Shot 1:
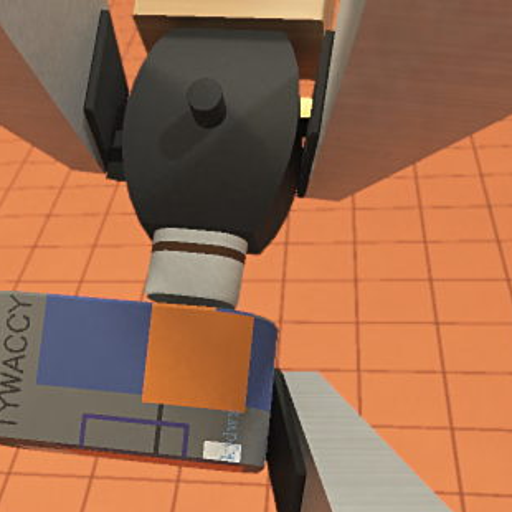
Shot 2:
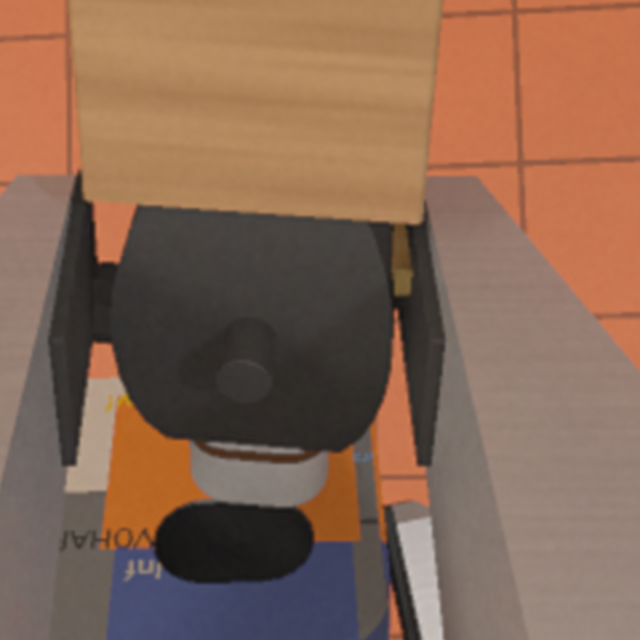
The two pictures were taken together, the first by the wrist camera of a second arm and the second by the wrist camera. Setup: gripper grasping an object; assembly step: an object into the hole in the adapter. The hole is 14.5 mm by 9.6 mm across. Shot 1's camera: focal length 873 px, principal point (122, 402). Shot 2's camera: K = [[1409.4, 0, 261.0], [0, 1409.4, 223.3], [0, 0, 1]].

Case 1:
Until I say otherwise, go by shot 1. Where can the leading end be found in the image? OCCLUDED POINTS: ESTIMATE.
(190, 302)

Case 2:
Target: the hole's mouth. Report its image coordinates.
(166, 324)

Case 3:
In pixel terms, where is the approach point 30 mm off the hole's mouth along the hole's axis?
(190, 101)

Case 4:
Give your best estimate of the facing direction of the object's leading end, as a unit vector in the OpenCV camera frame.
[-0.16, 0.98, -0.09]

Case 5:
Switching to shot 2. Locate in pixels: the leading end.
(258, 473)

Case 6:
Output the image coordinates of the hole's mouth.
(233, 539)

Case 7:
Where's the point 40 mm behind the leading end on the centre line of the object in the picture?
(262, 106)

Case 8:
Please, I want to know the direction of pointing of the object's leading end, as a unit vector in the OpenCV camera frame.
[-0.01, 0.80, 0.60]

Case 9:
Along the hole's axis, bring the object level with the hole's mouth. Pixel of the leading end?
(260, 503)

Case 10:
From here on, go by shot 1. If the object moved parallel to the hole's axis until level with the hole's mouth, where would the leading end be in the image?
(187, 332)

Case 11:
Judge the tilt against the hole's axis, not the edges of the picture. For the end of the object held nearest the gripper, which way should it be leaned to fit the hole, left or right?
left

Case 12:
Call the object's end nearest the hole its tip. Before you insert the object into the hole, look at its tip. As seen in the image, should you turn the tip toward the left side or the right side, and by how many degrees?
The right side, 3 degrees

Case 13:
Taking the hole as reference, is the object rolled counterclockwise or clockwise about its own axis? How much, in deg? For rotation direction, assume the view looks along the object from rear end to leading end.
clockwise, 6°

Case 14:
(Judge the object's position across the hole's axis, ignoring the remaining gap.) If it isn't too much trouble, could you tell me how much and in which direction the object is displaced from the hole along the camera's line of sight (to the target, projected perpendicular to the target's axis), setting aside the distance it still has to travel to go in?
4.0 mm away from the camera

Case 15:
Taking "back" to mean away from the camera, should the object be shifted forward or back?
forward

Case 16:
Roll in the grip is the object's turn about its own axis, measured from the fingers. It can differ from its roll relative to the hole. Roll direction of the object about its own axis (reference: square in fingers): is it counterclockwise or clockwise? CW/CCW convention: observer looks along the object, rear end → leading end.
clockwise
